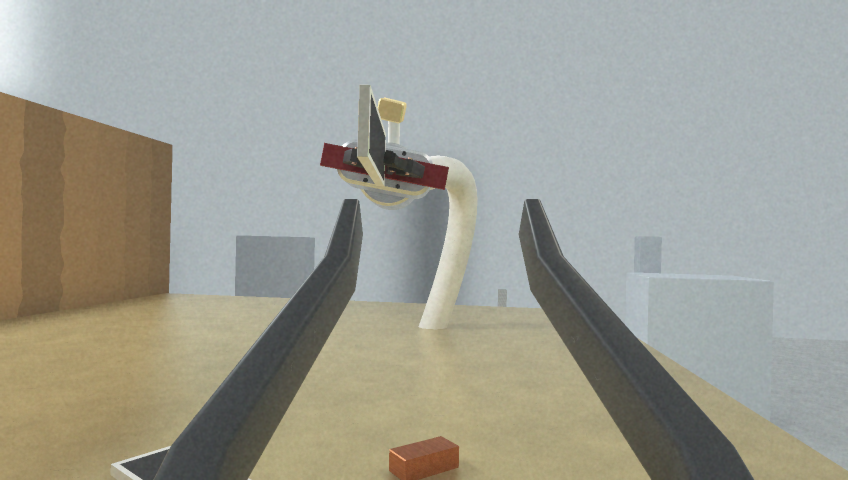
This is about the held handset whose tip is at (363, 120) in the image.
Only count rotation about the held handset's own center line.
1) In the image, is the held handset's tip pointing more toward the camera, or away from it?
Toward

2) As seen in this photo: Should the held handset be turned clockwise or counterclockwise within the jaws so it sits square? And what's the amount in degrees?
Clockwise, 10°
